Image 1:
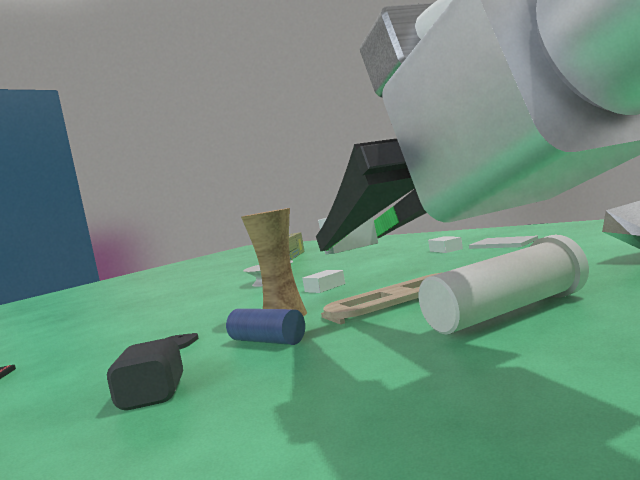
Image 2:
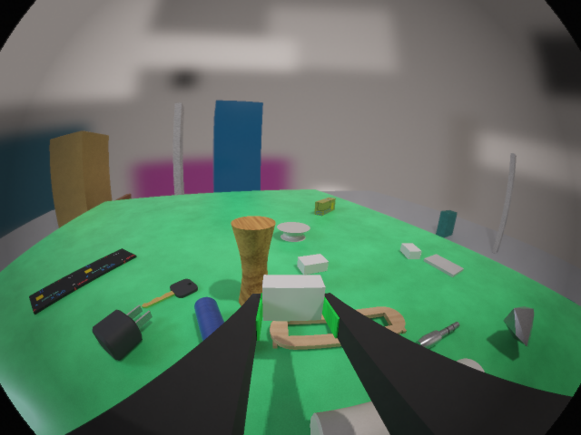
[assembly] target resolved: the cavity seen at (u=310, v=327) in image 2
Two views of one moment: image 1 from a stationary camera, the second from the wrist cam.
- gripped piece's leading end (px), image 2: (291, 313)
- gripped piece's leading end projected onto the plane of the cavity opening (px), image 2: (289, 354)
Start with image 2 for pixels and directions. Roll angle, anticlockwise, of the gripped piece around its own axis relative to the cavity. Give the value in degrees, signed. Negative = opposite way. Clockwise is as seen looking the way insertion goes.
0.0
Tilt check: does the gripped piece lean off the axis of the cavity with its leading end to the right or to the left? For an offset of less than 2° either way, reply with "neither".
neither
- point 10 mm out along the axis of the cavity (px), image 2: (311, 317)
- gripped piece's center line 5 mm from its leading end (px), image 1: (350, 240)
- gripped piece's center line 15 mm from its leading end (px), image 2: (292, 290)
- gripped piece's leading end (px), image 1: (351, 249)
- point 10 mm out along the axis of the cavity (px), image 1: (363, 283)
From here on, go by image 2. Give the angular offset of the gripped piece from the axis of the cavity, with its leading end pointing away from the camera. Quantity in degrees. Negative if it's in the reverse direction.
-4.3
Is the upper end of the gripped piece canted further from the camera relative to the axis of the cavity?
yes
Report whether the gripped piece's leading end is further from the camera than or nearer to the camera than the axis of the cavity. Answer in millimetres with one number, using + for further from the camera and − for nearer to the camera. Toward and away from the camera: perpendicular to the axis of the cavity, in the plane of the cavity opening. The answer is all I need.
-26.3
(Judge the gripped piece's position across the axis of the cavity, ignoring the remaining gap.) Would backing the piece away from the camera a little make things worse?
No
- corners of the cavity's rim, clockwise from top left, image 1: (338, 303), (380, 291), (393, 294), (349, 307)
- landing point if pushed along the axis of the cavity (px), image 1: (362, 311)
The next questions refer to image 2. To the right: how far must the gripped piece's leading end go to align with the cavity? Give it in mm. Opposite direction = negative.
11.9
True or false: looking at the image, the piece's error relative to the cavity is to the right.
False
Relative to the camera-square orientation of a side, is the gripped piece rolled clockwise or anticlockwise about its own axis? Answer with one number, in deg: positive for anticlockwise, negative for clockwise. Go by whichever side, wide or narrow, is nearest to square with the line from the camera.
5.7
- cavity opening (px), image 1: (365, 299)
